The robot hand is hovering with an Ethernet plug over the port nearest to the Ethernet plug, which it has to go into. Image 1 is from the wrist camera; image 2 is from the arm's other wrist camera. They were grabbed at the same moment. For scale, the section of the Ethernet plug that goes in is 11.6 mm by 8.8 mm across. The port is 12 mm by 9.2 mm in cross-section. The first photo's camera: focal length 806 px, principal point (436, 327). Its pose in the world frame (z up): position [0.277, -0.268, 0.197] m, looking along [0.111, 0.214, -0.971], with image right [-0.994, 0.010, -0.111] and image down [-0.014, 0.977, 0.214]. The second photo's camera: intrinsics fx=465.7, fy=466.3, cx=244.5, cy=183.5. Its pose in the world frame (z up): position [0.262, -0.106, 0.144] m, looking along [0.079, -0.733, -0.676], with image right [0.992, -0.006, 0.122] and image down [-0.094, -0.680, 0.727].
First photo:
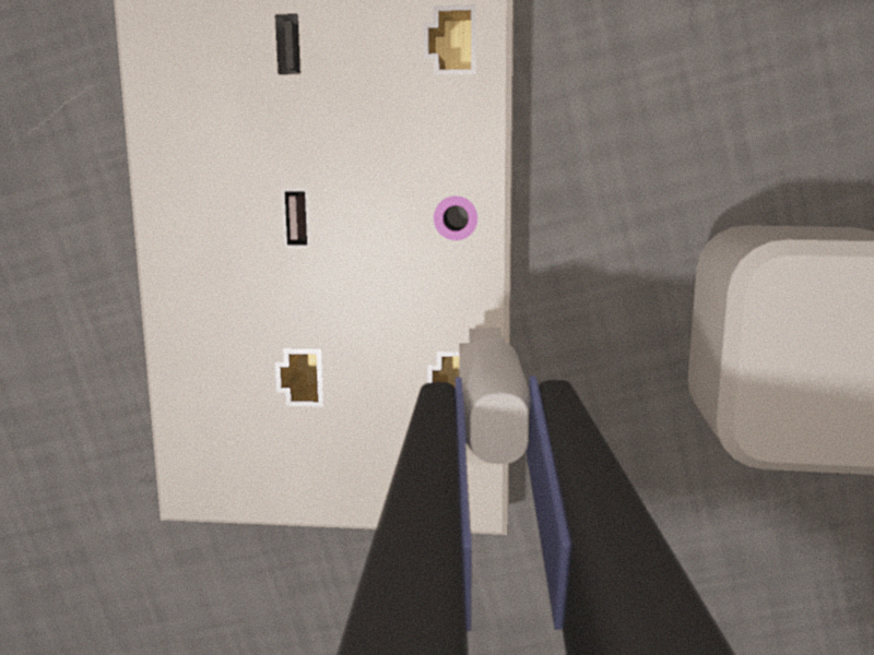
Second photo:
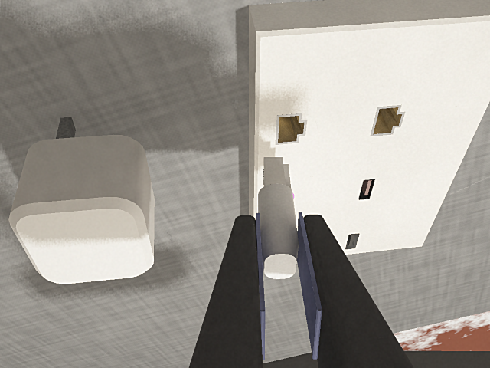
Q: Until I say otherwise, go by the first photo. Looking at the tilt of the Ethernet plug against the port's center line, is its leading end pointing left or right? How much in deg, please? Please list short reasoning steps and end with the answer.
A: Leading end at (484, 353)
30 mm back along its center line: (493, 402)
If it were straight, that would be at (475, 394)
The difference has a component of 20.4 px right
At about 5.58 px/mm, that's 20.4 / 5.58 = 3.7 mm
Its back end leans asin(3.7 / 30) = 7° that way, so its leading end points left
=> 7° left
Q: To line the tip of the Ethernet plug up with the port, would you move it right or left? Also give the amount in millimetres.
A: 4.3 mm left
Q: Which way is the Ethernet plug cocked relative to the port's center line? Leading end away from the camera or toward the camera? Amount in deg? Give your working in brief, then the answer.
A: If it were straight, the Ethernet plug would be seen about 15° from end-on
It's seen about 17° from end-on
Its back end leans 17 - 15 = 2° away from the camera, so its leading end points toward the camera
=> 2° toward
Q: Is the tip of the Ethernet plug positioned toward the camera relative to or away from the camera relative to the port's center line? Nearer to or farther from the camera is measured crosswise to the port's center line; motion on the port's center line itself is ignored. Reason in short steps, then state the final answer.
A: The first photo: leading end at (484, 353), port at (456, 381)
The second photo: leading end at (272, 168), port at (288, 129)
Let g be the gap along the axis, d the offset away from the first photo's camera, and s the offset to the right in the first photo
s ≈ 4.3 mm
In the first photo it looks -7.5 mm out along the axis: 0.29 g + 0.96 d - 0.04 s = -7.5
In the second photo it looks 12.0 mm out along the axis: 0.67 g - 0.64 d - 0.37 s = 12.0
Solving: g = 10.1 mm, d = -10.7 mm
=> toward
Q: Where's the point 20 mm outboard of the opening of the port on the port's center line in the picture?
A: (447, 408)
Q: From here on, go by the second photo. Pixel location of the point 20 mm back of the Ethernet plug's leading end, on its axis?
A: (275, 210)
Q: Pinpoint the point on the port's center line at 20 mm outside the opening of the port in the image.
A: (299, 168)
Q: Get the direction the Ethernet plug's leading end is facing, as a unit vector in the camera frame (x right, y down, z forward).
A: [-0.01, -0.70, 0.72]
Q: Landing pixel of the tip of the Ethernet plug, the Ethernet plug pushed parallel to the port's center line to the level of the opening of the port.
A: (268, 150)
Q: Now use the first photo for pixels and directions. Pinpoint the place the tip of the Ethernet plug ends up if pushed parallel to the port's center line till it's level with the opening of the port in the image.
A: (486, 342)
